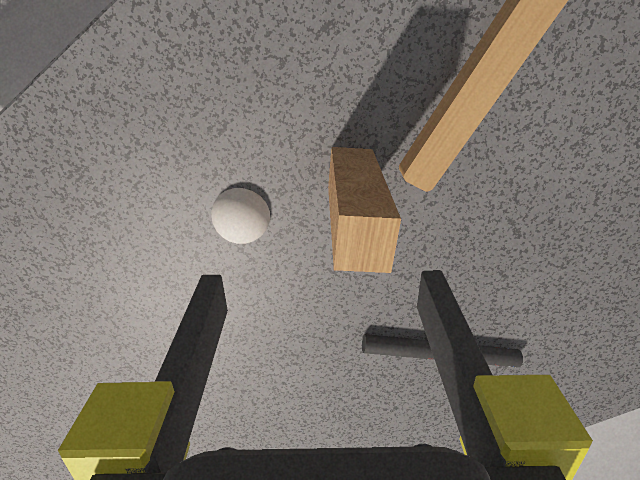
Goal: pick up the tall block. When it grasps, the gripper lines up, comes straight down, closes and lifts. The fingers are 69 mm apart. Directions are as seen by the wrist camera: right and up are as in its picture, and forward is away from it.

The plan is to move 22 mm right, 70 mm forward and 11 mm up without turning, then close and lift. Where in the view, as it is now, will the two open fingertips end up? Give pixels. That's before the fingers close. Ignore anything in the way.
(298, 253) and (426, 251)

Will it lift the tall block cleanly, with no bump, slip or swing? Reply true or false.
true
